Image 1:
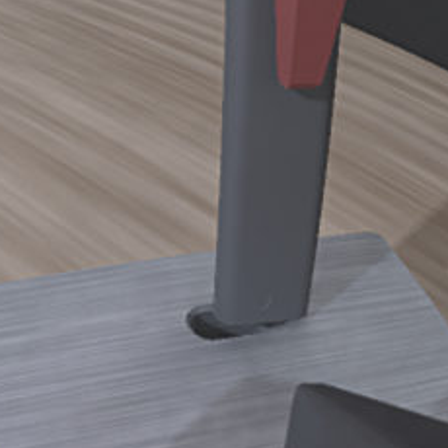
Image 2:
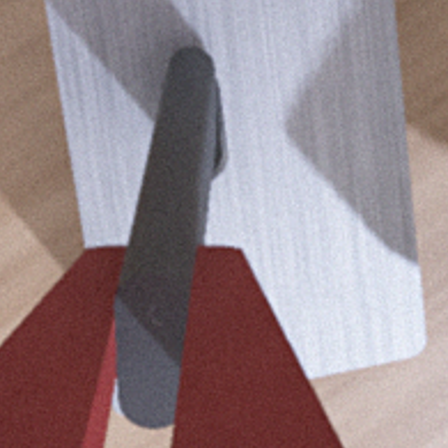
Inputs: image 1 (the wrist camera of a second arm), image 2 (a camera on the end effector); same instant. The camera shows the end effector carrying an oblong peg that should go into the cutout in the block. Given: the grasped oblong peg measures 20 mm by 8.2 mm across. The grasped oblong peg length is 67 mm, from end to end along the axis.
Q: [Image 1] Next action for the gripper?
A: Tilt the oblong peg's tail end 5° right and 8° toward the camera, pivoting on its tip. Twist it 6° counterclockwise, as seen from its tail end. Move the oblong peg 4.1 mm left and 2.3 mm toward the camera. Then push it straight in.
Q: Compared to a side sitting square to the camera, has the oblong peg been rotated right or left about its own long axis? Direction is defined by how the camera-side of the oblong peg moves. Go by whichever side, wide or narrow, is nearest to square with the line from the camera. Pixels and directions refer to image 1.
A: right
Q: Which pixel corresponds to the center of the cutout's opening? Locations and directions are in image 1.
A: [238, 317]
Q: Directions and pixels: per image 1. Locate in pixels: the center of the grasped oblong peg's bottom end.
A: [260, 311]
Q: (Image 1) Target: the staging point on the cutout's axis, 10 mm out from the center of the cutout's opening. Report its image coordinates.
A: [246, 280]
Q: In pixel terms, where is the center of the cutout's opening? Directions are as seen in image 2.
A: [194, 125]
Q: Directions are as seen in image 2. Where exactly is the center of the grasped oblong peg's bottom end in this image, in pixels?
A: [192, 102]
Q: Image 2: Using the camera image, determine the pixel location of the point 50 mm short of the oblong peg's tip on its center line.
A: [165, 269]
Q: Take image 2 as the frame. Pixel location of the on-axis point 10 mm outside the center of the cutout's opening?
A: [200, 150]
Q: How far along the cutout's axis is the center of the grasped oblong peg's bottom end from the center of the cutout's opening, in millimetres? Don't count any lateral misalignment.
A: 1.0 mm
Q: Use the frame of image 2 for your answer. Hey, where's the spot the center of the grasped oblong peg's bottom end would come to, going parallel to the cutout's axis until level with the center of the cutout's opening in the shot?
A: [191, 99]
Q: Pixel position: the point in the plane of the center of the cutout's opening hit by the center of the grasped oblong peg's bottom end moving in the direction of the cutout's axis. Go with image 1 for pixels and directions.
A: [260, 314]
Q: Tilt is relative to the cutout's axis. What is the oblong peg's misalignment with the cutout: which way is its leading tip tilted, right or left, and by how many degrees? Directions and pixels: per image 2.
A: Right, 10 degrees
